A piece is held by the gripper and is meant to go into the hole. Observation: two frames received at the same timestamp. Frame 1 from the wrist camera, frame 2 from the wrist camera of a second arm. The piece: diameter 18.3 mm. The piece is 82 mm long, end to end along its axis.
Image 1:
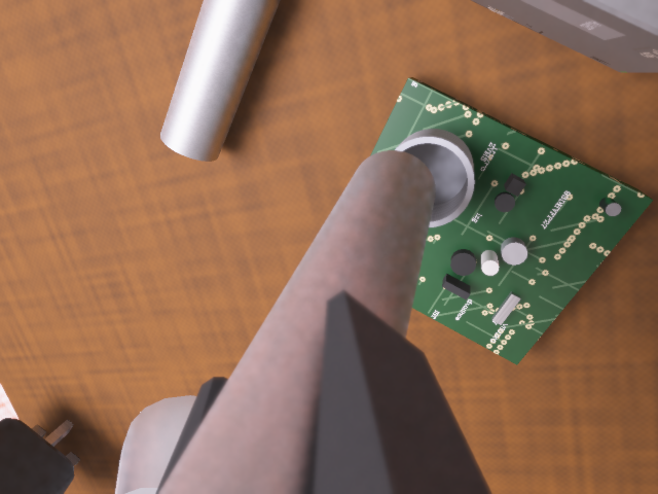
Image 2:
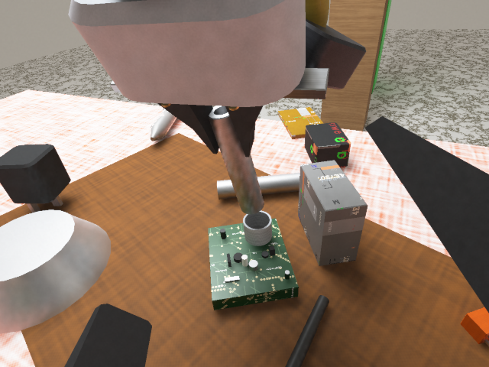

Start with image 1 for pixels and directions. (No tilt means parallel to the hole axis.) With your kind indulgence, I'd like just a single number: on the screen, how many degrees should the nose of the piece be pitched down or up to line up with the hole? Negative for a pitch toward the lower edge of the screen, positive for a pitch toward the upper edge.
-10.7°

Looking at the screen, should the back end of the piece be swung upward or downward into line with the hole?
upward

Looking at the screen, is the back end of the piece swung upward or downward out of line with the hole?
downward

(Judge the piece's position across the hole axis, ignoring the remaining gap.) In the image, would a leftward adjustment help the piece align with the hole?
No

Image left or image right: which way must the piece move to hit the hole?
Image right
